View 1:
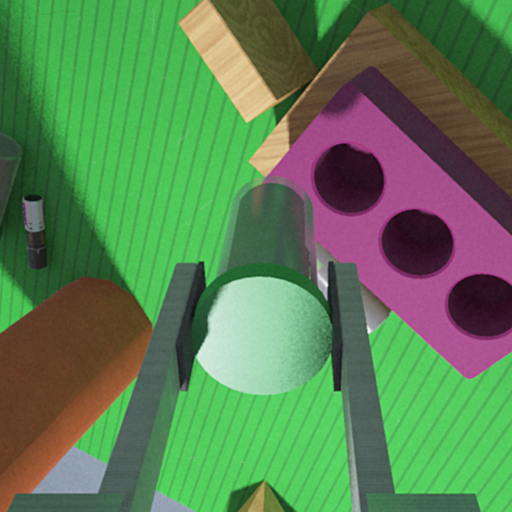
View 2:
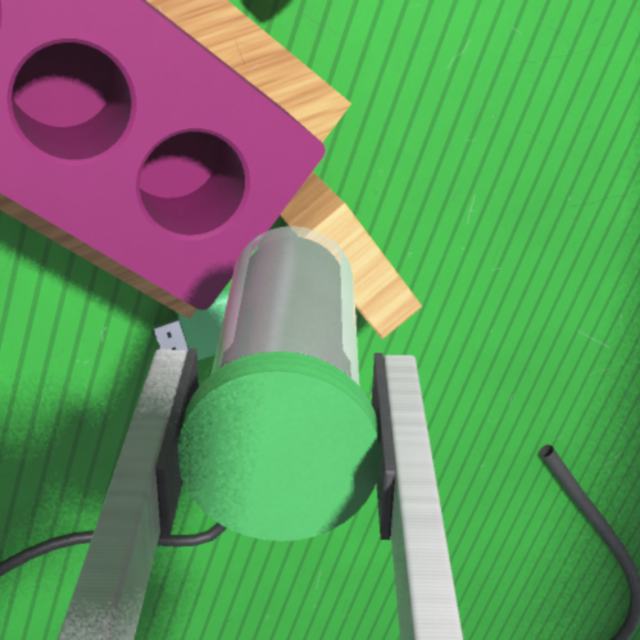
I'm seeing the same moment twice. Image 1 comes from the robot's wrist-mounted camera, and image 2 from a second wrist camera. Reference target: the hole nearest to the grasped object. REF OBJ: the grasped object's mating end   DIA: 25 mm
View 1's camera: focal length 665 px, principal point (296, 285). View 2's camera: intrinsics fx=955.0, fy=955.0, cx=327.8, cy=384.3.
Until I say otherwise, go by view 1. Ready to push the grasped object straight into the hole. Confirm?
No. Tilt the grasped object's rear end 19° left, pivoting on its leading end. Shift the grasped object 9.7 mm right and 4.7 mm toward the bottom of the picture. Then guide it straight in.
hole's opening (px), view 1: (347, 179)
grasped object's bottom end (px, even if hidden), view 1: (272, 214)
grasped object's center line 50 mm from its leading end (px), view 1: (265, 300)
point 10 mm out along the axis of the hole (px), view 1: (340, 188)
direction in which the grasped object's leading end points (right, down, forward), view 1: [0.00, -0.49, 0.87]
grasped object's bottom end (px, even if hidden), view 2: (293, 281)
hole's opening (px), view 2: (194, 186)
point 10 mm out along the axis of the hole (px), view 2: (203, 199)
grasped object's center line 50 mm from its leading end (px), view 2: (283, 405)
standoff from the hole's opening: 50.2 mm
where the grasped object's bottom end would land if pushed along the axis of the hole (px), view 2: (233, 200)
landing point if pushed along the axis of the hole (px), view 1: (322, 164)

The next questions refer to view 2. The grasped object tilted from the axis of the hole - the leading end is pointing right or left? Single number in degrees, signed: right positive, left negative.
19

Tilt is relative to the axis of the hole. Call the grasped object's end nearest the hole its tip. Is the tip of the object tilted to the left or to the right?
The tip is tilted to the right.
